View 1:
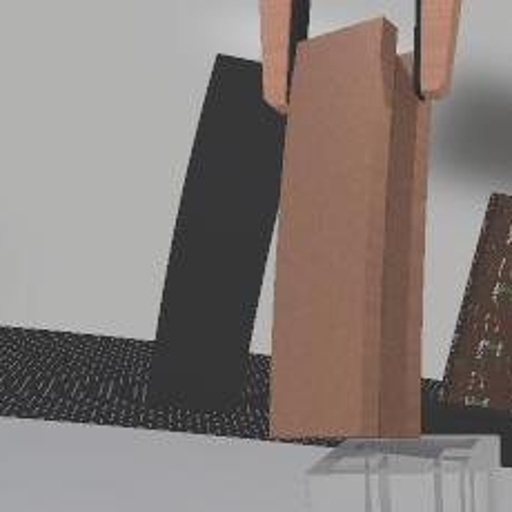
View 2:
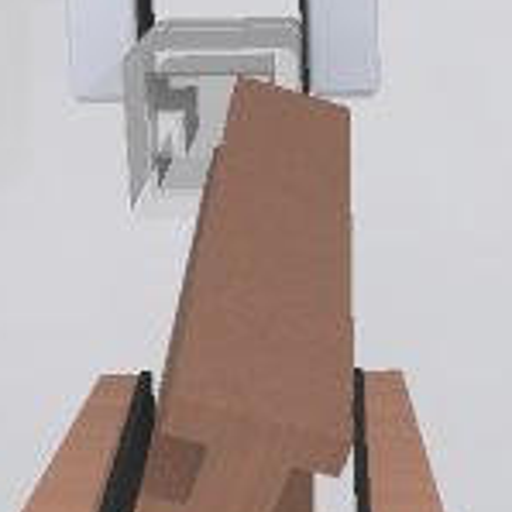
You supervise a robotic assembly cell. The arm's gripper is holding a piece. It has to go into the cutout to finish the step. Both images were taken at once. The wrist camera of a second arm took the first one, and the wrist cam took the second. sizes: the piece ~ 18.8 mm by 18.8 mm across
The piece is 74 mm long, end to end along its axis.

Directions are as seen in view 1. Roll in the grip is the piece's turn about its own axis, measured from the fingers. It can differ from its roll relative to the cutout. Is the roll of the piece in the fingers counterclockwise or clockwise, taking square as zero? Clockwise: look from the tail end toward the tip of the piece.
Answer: Clockwise

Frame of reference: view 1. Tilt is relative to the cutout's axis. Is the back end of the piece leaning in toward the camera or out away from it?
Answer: away

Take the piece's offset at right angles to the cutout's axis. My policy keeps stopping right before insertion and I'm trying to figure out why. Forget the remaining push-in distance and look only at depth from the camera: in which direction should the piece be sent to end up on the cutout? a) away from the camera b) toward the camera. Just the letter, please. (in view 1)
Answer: b

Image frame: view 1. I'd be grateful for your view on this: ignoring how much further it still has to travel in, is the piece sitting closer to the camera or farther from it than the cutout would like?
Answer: farther

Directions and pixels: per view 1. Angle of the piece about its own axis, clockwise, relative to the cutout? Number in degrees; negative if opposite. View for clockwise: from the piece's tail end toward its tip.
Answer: 19

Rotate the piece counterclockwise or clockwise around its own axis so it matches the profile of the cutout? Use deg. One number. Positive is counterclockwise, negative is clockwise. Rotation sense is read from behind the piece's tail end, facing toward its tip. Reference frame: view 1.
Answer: 19
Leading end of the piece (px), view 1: [346, 437]
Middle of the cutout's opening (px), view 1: [409, 452]
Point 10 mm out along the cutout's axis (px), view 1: [406, 394]
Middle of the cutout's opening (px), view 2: [212, 134]
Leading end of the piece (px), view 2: [277, 139]
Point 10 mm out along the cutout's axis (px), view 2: [205, 151]
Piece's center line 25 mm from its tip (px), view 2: [268, 223]
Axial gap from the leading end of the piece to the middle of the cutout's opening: 0.28 cm
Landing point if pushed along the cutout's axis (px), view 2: [278, 134]
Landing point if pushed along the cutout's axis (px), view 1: [347, 453]
